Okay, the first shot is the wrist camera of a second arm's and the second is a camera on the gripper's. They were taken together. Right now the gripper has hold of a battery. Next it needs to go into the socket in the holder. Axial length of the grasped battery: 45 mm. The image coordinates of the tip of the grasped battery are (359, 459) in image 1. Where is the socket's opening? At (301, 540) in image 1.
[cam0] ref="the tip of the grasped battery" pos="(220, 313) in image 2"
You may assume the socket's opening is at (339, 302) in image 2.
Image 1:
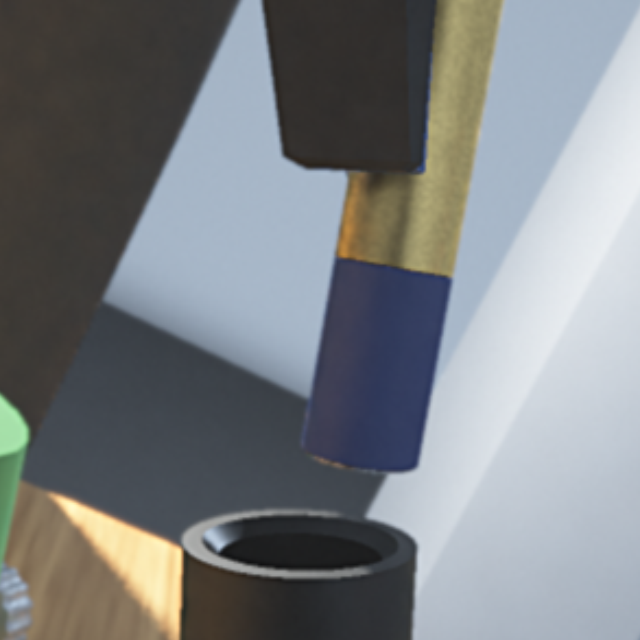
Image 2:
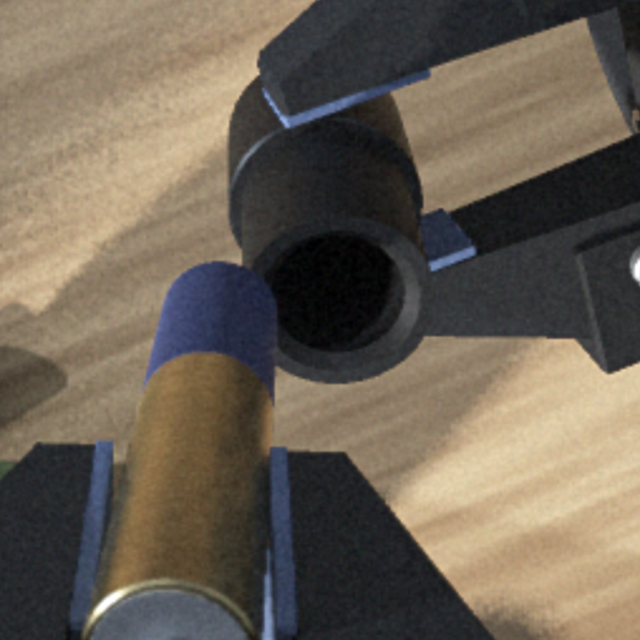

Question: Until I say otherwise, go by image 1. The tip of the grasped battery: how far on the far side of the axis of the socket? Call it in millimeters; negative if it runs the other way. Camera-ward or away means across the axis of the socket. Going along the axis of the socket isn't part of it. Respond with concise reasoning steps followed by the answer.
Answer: Image 1: tip at (359, 459), socket at (301, 540)
Image 2: tip at (220, 313), socket at (339, 302)
Let g be the gap along the axis, d the offset away from image 1's camera, and s the offset to the right in image 1
s ≈ 4.5 mm
In image 1 it looks 7.1 mm out along the axis: 0.96 g + 0.28 d - 0.01 s = 7.1
In image 2 it looks -10.8 mm across the axis (right is positive): -0.99 d - 0.1 s = -10.8
Solving: g = 4.4 mm, d = 10.5 mm
Answer: 10.5
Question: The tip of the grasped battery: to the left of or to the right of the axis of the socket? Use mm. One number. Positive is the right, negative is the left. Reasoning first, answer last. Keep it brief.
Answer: Tip at (359, 459), socket at (301, 540)
Gap along the axis ≈ 4.4 mm
Pushed straight in, it lands at (356, 508)
Its miss has a component of 53.8 px to the right
Scale that way ≈ 12.02 px/mm
Offset = 53.8 / 12.02 = 4.5 mm
Answer: 4.5
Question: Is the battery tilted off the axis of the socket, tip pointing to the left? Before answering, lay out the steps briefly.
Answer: Tip at (359, 459)
30 mm back along its center line: (420, 118)
If it were straight, that would be at (377, 111)
The difference has a component of 44.1 px to the right
At about 11.76 px/mm, that's 44.1 / 11.76 = 3.8 mm
Its rear end leans asin(3.8 / 30) = 7° that way, so its tip points to the left
Answer: yes
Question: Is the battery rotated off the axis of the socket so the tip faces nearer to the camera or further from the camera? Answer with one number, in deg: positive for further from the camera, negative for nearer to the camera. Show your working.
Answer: If it were straight, the battery would be seen about 78° from end-on
It's seen about 79° from end-on
Its rear end leans 79 - 78 = 1° further from the camera, so its tip points nearer to the camera
Answer: -1
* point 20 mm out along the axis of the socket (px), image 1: (312, 285)
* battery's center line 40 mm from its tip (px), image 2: (177, 616)
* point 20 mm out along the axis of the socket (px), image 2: (359, 439)
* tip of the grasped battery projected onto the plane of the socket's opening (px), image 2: (220, 287)
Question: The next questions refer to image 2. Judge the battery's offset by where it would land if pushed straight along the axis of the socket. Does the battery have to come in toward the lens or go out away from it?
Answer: out
